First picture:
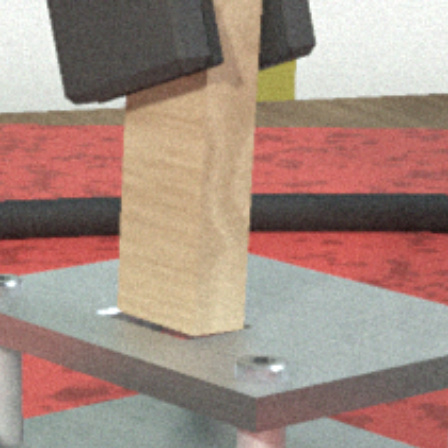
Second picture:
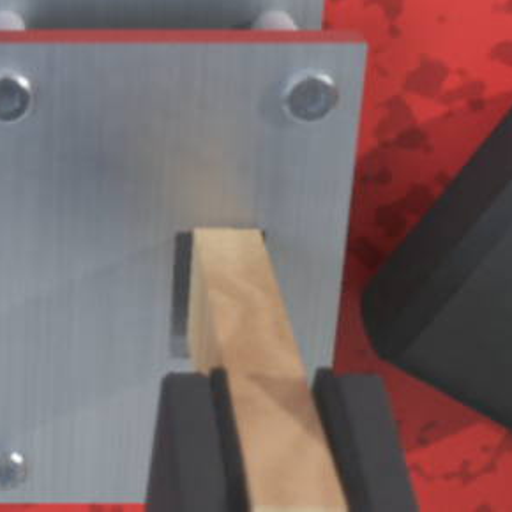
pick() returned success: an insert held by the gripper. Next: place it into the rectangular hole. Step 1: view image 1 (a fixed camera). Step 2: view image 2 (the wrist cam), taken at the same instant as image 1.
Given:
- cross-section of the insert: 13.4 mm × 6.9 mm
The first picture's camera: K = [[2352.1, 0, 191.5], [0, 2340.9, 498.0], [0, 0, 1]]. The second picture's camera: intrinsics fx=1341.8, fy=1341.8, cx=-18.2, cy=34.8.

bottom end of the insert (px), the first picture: (179, 319)
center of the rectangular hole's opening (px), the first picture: (174, 319)
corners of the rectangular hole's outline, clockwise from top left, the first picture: (100, 312), (161, 300), (249, 326), (186, 339)
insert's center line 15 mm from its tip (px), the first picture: (186, 183)
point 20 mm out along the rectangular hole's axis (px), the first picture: (174, 138)
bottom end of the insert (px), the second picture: (222, 284)
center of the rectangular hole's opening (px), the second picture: (215, 295)
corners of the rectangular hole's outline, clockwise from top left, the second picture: (179, 233), (261, 233), (251, 355), (171, 355)
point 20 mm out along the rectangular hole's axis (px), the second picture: (250, 410)
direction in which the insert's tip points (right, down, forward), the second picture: [0.04, -0.35, 0.94]
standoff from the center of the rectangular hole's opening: 0 mm
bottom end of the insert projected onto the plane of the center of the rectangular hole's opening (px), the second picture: (222, 282)
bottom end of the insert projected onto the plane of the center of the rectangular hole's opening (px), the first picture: (179, 323)
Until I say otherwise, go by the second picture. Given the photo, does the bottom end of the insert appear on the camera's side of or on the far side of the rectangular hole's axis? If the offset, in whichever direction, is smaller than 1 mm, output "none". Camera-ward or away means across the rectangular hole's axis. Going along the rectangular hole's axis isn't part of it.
camera's side
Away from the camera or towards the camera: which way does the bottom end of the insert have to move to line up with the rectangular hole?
away
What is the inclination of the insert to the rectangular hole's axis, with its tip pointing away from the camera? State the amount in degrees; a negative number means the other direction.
1
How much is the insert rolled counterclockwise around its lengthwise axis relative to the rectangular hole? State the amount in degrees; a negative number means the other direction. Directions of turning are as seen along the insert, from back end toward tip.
0
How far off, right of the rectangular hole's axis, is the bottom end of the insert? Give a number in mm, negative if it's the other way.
1
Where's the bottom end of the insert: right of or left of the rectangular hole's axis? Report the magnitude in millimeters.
1 mm right
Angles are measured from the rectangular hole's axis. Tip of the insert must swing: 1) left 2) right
1
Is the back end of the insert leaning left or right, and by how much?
Left, 2°
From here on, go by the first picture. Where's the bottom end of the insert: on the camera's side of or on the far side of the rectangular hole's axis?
camera's side
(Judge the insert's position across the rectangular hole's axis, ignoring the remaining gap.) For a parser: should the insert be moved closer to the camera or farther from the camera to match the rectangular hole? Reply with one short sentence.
It should be moved farther from the camera.
